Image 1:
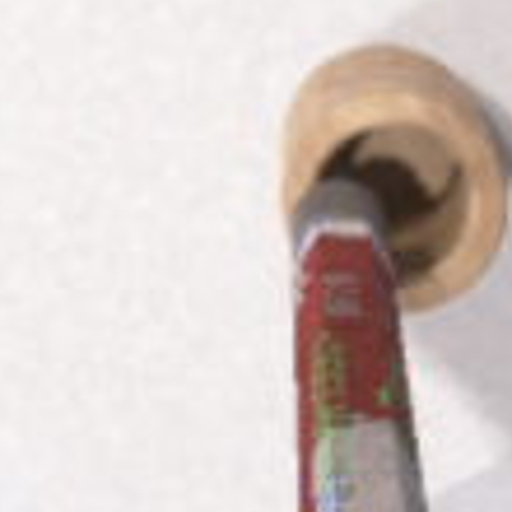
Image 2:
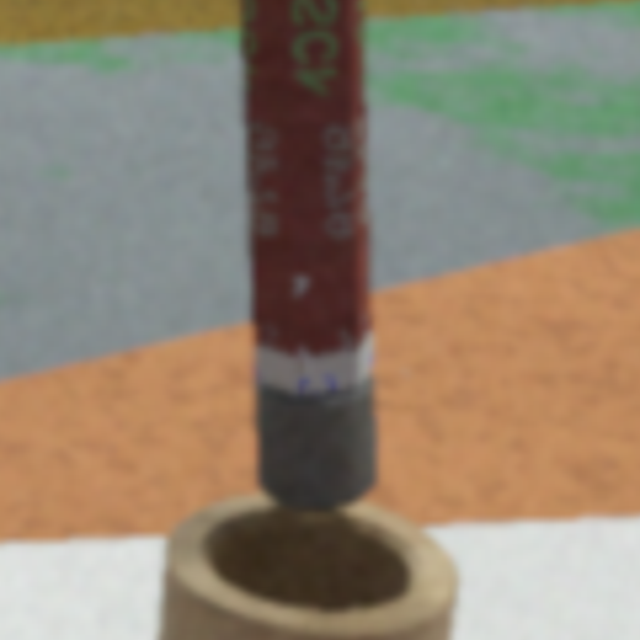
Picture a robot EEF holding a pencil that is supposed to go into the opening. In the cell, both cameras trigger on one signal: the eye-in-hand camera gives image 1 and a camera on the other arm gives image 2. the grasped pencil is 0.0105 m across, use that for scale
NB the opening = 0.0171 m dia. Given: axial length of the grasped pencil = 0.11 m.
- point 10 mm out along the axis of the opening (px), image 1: (398, 228)
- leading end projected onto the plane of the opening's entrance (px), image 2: (314, 523)
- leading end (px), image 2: (318, 491)
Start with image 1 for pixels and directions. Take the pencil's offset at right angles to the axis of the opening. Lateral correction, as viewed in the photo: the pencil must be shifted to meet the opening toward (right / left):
Right
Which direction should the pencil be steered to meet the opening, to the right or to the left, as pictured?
It should be steered to the right.
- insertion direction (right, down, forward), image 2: [-0.10, 0.96, 0.27]
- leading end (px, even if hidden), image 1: (337, 221)
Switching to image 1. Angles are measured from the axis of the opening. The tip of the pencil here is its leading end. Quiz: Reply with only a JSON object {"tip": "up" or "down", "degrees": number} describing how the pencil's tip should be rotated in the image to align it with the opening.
{"tip": "down", "degrees": 7}
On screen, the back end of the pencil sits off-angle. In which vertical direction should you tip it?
Up
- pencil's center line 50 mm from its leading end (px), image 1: (358, 450)
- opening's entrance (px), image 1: (393, 203)
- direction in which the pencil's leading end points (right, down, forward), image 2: [0.03, 0.97, 0.25]
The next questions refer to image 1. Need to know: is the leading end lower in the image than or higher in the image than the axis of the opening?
lower
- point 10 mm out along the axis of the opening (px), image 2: (324, 446)
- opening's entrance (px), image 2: (312, 556)
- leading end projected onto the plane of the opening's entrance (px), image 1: (337, 214)
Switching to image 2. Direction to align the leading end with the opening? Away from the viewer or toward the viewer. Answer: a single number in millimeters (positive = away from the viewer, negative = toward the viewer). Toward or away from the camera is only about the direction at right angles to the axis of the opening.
-6
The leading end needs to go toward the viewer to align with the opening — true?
yes
